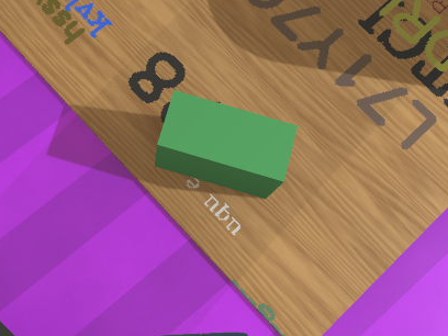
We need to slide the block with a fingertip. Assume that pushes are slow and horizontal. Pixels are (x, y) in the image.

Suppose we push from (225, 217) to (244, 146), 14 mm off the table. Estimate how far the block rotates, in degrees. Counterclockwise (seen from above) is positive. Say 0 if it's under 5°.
34
